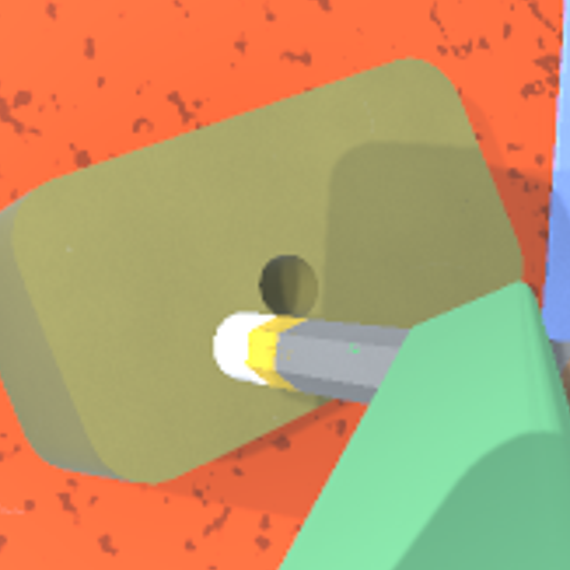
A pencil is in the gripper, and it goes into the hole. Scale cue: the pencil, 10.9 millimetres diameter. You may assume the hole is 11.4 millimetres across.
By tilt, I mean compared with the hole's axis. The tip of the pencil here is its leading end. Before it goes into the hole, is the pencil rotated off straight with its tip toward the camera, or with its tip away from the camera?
It's rotated with its tip toward the camera.
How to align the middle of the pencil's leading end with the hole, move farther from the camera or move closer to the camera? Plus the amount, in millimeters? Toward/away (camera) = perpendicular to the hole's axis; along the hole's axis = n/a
15.9 mm farther
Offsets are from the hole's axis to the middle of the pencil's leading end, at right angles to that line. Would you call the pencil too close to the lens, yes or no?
Yes
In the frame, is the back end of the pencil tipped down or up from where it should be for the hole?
down
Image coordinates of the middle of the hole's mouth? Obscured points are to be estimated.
(289, 286)
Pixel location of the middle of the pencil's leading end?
(241, 345)
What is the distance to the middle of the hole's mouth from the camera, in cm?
21.5 cm
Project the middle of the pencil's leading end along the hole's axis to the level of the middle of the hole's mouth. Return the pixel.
(215, 348)
